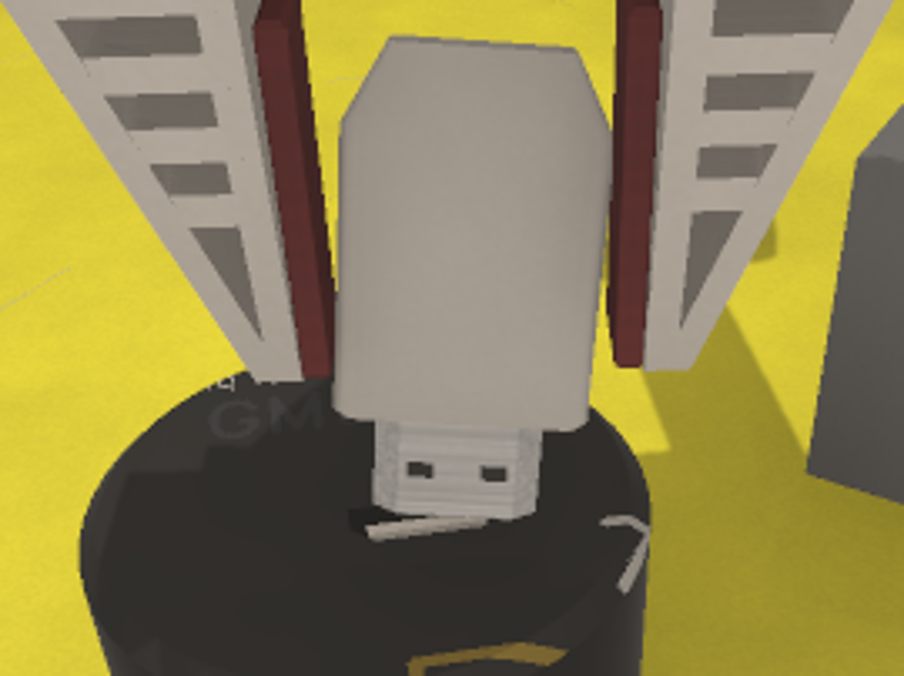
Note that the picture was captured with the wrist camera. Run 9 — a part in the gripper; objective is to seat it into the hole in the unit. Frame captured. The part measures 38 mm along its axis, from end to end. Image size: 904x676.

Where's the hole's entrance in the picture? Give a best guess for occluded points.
(426, 516)
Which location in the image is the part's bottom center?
(454, 507)
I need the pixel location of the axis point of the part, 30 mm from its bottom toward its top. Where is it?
(476, 153)
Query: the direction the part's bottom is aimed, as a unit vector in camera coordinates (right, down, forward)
[-0.07, 0.91, 0.42]
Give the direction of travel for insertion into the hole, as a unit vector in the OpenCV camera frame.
[0.03, 0.76, 0.65]
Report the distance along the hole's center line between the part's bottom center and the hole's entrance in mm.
5.8 mm
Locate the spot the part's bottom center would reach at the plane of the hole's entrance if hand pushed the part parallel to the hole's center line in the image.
(457, 556)
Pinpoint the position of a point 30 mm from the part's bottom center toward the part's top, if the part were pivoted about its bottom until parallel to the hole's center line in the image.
(434, 188)
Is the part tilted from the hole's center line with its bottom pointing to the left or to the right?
Left
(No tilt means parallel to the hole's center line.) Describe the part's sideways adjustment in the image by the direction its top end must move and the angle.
Left, 7°
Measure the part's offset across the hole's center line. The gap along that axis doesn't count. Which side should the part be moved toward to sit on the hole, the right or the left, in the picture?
left
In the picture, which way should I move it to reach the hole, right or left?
left
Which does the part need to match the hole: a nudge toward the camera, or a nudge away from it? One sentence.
It needs a nudge away from the camera.
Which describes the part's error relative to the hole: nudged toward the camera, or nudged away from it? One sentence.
It's nudged toward the camera.
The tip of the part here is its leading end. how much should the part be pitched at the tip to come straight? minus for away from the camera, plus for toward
-16°
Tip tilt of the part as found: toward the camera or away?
As found, the tip is tilted 16° toward the camera.
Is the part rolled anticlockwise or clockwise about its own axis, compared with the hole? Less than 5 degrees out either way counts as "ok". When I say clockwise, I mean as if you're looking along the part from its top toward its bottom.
Clockwise
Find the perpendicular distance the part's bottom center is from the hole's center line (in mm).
6.4 mm
